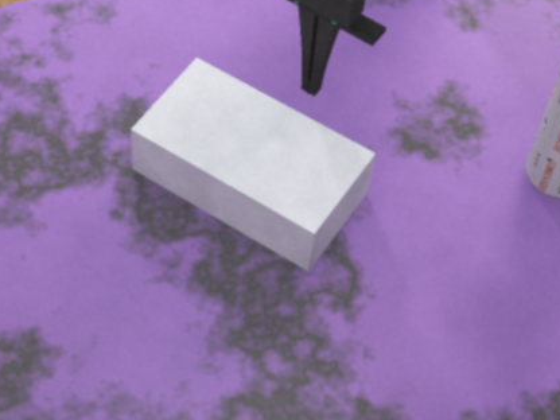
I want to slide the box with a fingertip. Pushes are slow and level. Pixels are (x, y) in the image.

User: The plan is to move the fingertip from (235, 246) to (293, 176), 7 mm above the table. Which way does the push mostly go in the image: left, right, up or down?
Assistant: up

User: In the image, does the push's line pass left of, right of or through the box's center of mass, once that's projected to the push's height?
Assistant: Right of it

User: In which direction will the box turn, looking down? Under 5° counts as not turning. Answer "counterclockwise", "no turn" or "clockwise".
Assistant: counterclockwise
